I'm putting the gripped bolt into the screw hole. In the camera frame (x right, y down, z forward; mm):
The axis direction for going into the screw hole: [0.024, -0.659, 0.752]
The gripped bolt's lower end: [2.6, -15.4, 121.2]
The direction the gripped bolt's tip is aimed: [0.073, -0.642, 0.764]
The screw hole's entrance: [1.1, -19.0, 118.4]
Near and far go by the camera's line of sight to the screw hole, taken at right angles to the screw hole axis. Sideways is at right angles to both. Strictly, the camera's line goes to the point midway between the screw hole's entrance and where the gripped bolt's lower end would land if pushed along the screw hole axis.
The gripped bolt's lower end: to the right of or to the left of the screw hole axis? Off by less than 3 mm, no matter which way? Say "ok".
ok
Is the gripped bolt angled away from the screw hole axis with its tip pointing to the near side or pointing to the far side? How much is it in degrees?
1° to the far side
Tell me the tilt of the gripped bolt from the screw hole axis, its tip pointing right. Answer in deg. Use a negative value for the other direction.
3
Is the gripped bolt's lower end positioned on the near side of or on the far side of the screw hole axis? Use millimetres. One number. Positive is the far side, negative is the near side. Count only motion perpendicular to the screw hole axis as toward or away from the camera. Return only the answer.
4.6
